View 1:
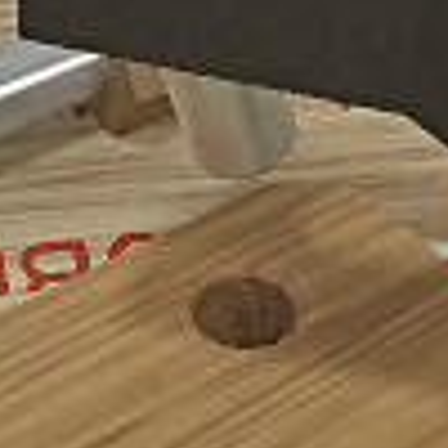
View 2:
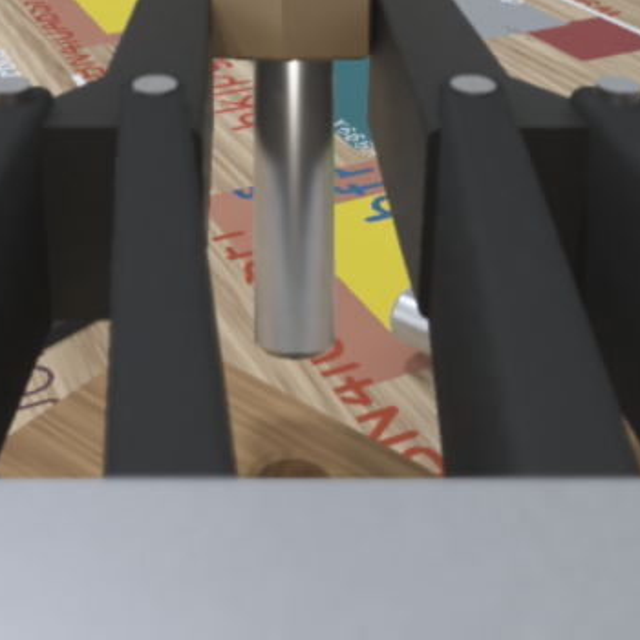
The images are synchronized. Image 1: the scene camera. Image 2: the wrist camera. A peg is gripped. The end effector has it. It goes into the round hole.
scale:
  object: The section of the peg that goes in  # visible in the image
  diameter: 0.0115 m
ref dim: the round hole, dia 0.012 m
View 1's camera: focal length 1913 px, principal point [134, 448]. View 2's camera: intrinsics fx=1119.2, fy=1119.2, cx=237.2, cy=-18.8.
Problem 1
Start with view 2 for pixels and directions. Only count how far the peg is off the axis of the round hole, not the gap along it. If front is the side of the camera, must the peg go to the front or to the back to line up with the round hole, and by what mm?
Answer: To the front, 1 mm.

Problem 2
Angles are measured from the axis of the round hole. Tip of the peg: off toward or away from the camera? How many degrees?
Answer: Toward, 18.5°

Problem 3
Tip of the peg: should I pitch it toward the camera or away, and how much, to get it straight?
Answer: Away, 18.5°
